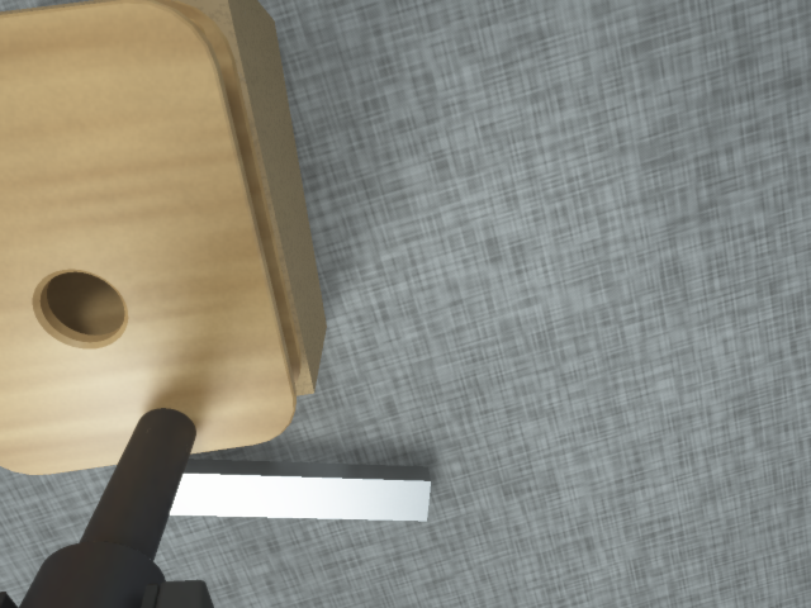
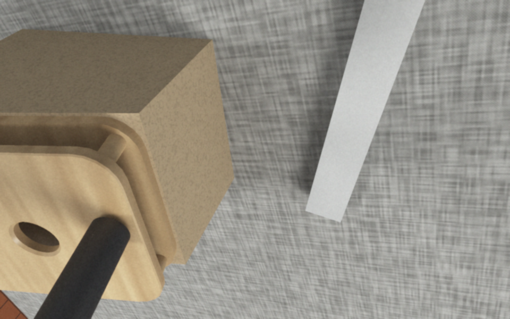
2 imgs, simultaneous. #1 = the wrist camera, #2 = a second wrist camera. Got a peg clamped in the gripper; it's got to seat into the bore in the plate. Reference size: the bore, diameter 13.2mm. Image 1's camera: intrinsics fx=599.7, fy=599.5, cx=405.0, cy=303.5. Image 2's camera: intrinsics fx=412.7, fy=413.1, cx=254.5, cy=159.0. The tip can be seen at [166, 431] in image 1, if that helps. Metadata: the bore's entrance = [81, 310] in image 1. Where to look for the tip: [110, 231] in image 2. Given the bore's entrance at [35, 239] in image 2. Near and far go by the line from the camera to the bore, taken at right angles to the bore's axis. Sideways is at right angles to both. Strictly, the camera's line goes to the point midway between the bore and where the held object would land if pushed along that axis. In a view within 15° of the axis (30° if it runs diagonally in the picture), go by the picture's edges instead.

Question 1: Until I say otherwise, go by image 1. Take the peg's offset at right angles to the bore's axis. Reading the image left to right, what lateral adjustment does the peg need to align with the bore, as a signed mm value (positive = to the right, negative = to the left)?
-22.2 mm
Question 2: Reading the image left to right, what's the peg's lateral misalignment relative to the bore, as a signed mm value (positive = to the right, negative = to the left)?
+22.2 mm
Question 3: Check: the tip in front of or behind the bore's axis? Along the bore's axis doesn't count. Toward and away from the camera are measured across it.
Behind
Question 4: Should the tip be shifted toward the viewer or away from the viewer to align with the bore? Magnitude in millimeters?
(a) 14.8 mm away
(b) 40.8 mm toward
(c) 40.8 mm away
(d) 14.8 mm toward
d
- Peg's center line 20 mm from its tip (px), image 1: [132, 514]
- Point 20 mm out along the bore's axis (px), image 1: [23, 378]
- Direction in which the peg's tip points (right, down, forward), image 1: [-0.09, -0.45, 0.89]
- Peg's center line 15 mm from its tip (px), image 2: [83, 280]
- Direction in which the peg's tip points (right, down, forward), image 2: [0.14, -0.63, 0.77]
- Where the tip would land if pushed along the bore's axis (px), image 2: [112, 227]
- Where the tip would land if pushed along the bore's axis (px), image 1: [168, 427]
